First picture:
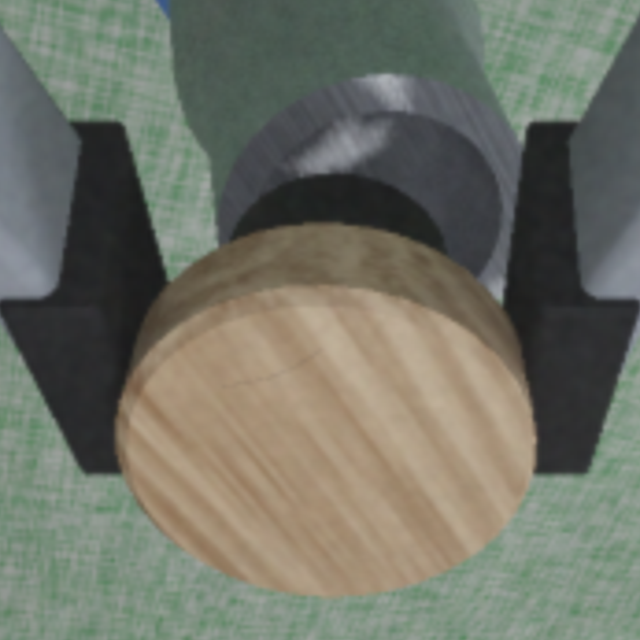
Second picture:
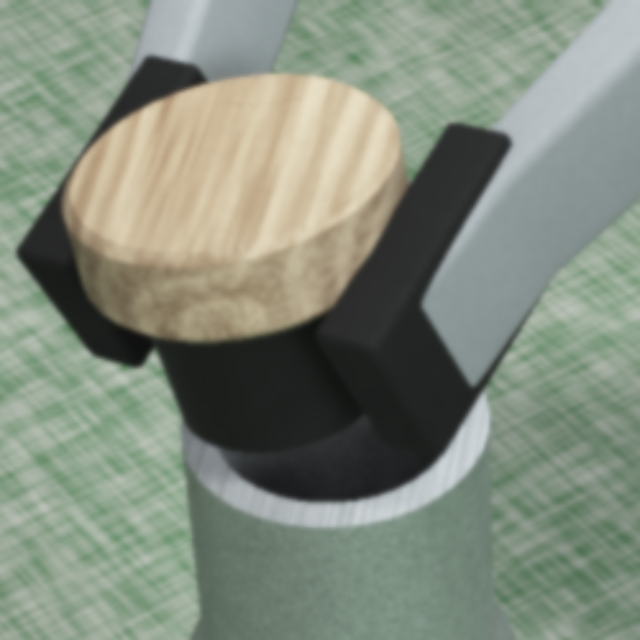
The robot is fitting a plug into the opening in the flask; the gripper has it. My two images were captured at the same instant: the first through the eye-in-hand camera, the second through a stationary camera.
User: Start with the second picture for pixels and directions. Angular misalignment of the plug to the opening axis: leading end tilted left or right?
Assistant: Right
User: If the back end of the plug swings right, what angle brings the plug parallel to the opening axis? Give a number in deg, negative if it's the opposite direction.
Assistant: +8
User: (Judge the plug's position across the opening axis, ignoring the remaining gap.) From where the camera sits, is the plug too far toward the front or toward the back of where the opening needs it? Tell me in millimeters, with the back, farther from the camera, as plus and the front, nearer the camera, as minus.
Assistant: +1.3 mm
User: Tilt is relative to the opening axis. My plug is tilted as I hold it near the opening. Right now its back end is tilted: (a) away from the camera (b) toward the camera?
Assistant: a
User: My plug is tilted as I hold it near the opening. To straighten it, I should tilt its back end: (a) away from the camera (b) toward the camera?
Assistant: b
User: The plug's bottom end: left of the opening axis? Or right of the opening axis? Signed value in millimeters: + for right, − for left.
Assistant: -4.7
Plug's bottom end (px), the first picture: (338, 272)
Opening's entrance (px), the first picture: (379, 228)
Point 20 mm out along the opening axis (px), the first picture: (417, 356)
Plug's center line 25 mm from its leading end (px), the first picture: (326, 455)
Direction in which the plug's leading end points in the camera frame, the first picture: [0.00, -0.67, 0.74]
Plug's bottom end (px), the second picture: (283, 388)
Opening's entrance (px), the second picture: (334, 421)
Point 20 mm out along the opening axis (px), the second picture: (323, 261)
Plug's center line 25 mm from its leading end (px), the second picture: (230, 172)
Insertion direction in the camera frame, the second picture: [0.09, 0.71, 0.70]
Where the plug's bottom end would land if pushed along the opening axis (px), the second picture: (285, 416)
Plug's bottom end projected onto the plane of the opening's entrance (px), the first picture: (333, 251)
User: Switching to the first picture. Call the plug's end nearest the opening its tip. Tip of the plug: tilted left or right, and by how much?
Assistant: Right by 9°
